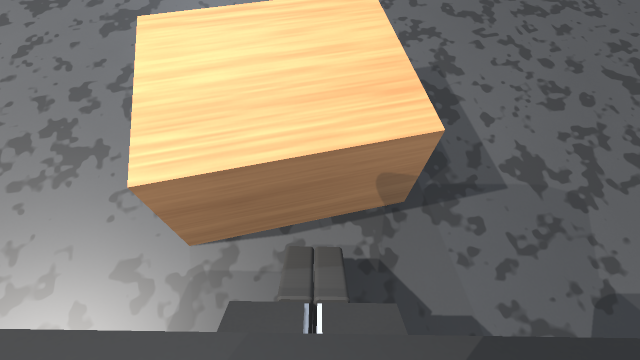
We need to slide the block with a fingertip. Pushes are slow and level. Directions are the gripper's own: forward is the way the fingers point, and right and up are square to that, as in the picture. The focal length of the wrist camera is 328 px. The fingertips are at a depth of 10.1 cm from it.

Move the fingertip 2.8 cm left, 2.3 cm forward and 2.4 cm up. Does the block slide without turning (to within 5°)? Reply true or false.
false

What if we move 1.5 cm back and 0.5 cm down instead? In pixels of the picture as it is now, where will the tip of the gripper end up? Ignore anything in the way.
(312, 320)
